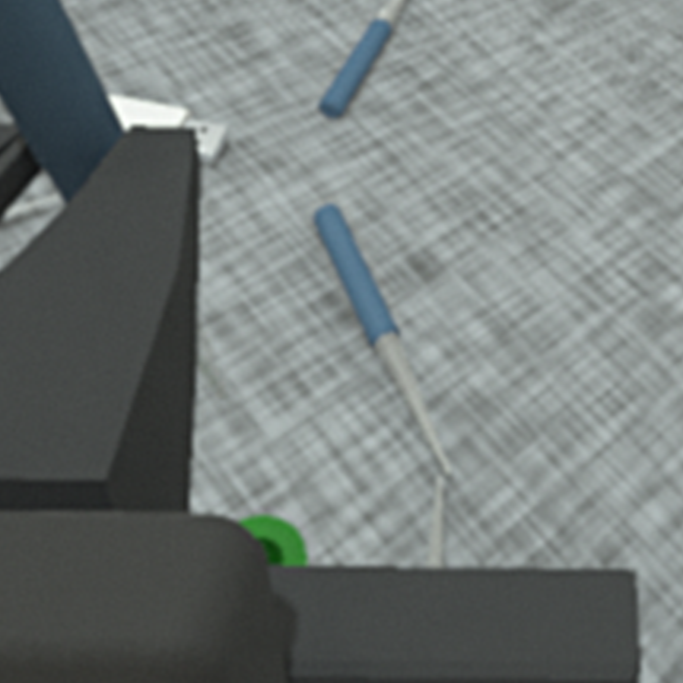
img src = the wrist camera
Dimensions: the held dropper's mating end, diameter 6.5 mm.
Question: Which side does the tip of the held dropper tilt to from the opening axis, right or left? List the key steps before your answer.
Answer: Tip at (223, 396)
50 mm back along its center line: (109, 191)
If it were straight, that would be at (206, 140)
The difference has a component of 98.5 px left
At about 10.3 px/mm, that's 98.5 / 10.3 = 9.6 mm
Its rear end leans asin(9.6 / 50) = 11° that way, so its tip points right
=> right
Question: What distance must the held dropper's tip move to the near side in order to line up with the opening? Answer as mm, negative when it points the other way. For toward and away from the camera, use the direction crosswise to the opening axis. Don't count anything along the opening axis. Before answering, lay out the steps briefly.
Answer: Tip at (223, 396), opening at (256, 562)
Gap along the axis ≈ 10.4 mm
Pushed straight in, it lands at (226, 436)
Its miss has a component of 130.8 px to the far side
Scale that way ≈ 6.82 px/mm
Offset = 130.8 / 6.82 = 19.2 mm
=> 19.2
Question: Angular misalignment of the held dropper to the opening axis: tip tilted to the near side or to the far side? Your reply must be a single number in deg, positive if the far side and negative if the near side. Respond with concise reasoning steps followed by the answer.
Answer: Tip at (223, 396)
50 mm back along its center line: (109, 191)
If it were straight, that would be at (206, 140)
The difference has a component of 36.2 px to the near side
At about 6.86 px/mm, that's 36.2 / 6.86 = 5.3 mm
Its rear end leans asin(5.3 / 50) = 6° that way, so its tip points to the far side
=> 6
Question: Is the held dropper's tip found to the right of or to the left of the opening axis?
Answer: left
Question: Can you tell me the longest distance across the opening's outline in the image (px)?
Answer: 58
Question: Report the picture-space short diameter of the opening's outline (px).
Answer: 49
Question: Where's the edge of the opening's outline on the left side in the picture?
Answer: (229, 568)
